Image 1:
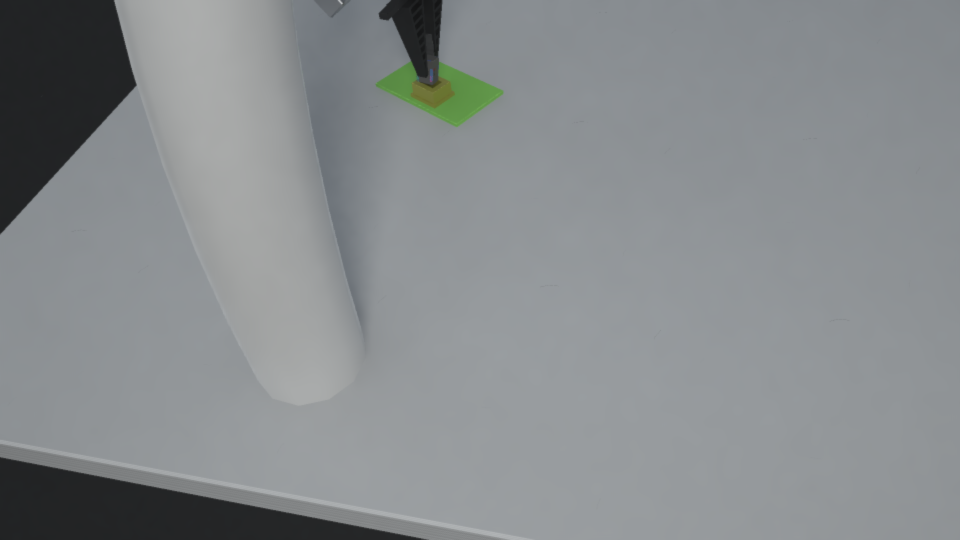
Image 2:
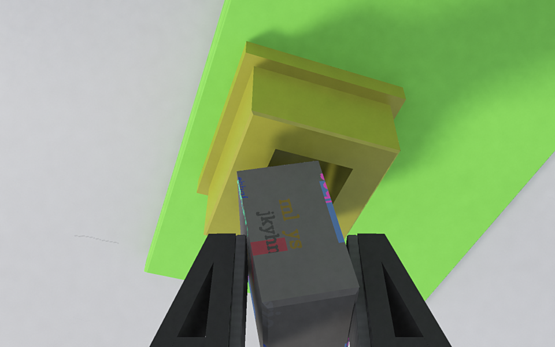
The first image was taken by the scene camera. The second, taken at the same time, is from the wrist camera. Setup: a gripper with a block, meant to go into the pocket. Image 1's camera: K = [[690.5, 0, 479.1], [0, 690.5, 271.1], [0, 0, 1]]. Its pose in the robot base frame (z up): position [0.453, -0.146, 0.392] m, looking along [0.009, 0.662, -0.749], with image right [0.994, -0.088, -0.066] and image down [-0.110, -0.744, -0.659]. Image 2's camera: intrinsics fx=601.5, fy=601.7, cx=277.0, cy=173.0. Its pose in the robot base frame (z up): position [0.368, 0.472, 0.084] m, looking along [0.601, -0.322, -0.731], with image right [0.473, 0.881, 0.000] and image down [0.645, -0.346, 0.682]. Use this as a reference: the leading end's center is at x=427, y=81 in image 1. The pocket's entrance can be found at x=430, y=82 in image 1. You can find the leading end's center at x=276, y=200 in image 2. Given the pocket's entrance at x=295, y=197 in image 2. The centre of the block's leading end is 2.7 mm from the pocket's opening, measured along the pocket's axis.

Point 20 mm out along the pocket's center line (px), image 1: x=428, y=63
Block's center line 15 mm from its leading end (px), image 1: x=427, y=66
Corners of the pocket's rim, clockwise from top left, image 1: x=419, y=82, x=429, y=75, x=442, y=82, x=432, y=88
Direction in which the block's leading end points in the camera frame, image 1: [-0.07, 0.76, 0.65]
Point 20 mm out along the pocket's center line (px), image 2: x=298, y=296
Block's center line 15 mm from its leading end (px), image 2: x=295, y=277
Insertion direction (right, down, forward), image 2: [0.00, -0.68, 0.73]
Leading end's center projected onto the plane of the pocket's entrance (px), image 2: x=276, y=189
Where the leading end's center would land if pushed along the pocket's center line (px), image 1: x=427, y=83
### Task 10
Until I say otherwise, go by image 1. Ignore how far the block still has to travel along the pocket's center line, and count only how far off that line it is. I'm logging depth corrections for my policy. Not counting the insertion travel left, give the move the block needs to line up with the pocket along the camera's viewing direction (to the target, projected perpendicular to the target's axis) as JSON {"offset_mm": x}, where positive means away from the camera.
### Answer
{"offset_mm": 1.7}
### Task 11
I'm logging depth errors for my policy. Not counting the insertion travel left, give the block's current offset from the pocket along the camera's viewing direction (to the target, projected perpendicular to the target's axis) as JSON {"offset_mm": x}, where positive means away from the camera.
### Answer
{"offset_mm": -1.7}
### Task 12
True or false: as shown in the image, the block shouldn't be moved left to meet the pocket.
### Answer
True
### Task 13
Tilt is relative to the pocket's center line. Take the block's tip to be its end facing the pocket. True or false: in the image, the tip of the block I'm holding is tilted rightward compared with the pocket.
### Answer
False
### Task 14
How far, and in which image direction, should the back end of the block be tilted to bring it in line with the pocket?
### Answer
9° to the left
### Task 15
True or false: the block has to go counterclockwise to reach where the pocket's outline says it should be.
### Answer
False.
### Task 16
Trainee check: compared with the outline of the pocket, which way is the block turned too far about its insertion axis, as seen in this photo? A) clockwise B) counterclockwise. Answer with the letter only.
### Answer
B
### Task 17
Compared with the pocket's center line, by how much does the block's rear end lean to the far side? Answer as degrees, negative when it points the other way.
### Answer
7
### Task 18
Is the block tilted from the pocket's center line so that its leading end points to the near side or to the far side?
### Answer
Near side
